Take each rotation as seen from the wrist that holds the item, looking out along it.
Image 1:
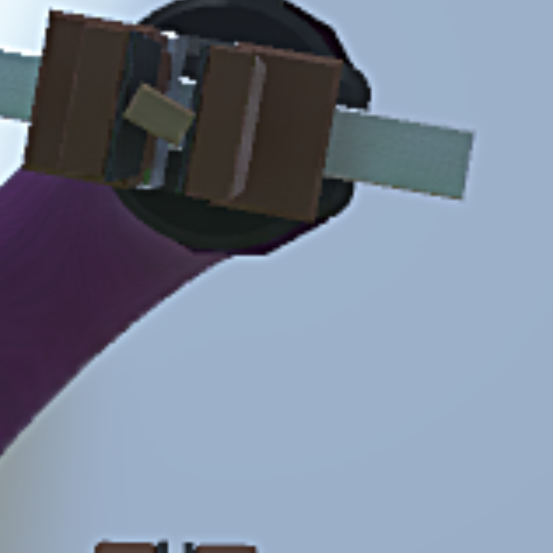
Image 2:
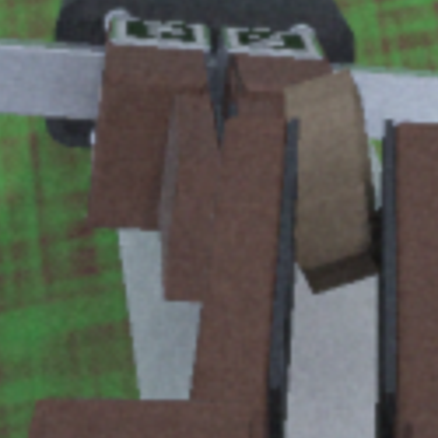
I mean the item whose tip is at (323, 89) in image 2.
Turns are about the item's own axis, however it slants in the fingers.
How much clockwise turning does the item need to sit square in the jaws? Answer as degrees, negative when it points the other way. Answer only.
20
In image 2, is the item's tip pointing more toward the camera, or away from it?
Away
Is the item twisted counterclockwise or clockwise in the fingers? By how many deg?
20° counterclockwise
